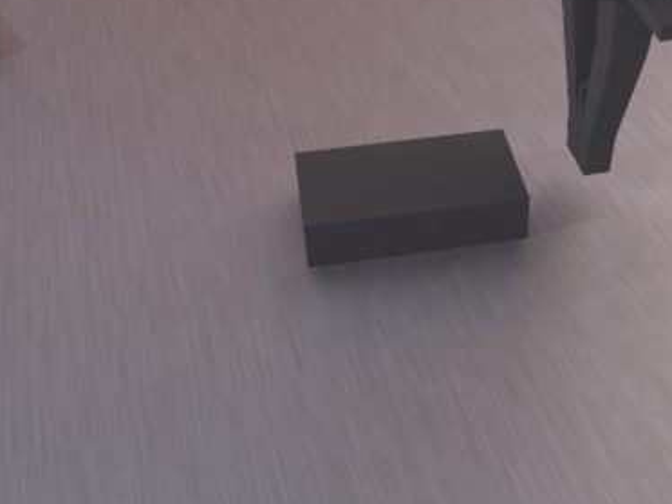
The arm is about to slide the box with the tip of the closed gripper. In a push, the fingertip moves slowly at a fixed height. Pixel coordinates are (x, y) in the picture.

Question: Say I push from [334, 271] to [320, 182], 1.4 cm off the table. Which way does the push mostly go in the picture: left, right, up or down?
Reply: up

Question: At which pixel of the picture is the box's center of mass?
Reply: [409, 195]

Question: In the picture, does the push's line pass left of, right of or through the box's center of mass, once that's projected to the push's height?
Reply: Left of it

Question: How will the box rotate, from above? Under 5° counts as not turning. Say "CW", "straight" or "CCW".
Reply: CW
